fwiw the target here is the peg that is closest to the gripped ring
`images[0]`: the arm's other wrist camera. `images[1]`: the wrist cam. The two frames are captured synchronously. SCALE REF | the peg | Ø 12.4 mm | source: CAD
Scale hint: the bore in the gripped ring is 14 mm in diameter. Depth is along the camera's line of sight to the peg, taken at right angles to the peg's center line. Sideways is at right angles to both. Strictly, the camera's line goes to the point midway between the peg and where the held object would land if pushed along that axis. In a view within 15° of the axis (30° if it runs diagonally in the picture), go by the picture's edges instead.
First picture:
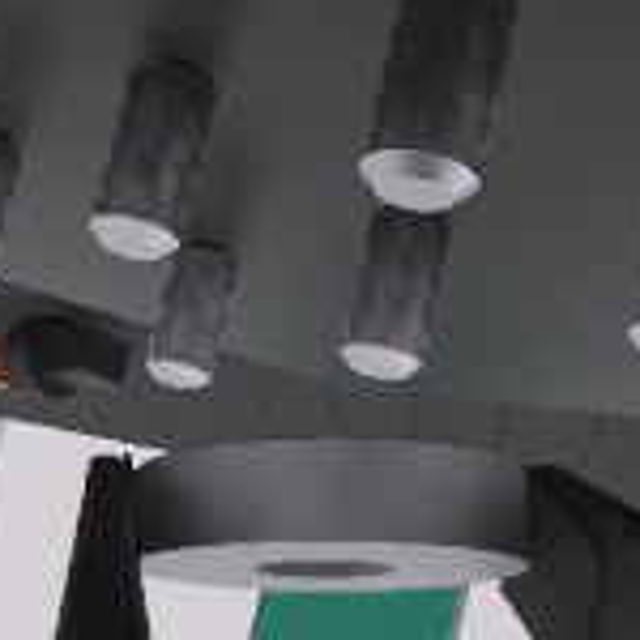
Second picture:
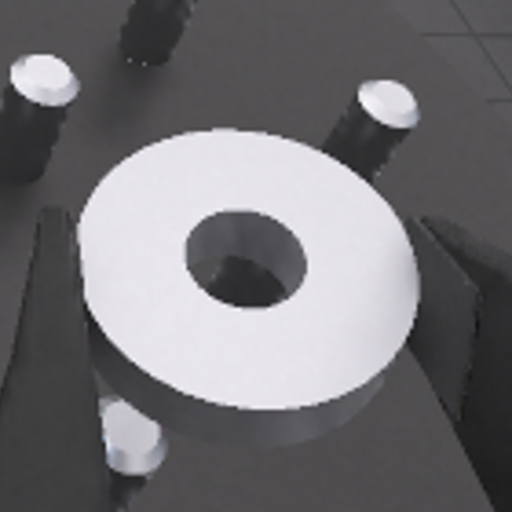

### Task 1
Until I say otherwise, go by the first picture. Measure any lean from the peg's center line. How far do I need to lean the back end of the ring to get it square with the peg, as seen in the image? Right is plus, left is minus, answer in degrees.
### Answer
-13.7°

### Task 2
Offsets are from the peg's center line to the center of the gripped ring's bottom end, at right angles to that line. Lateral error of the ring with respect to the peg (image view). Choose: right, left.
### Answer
Left

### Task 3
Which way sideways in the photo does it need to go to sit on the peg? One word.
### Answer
right
